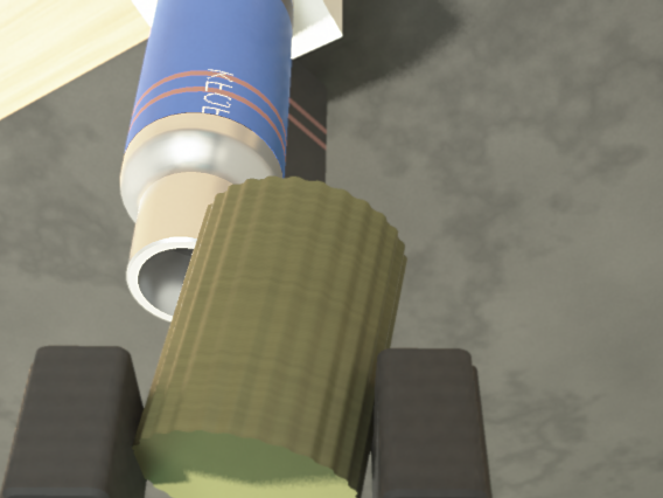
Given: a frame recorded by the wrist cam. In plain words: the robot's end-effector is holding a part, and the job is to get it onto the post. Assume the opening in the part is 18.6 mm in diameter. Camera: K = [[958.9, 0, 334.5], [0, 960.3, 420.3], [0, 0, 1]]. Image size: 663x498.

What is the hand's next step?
Swing the part's back end 9° right and 11° toward the camera, pivoting on its leading end. Move the part 13.7 mm left and 18.7 mm away from the camera. Then guide it straight on.
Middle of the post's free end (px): (189, 285)
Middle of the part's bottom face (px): (304, 246)
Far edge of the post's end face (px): (188, 326)
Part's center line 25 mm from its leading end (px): (255, 440)
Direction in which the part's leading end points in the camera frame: [0.19, -0.88, 0.43]
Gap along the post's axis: 9.7 mm
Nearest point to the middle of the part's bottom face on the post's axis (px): (182, 340)
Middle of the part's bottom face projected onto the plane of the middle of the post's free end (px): (306, 189)
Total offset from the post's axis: 23.2 mm
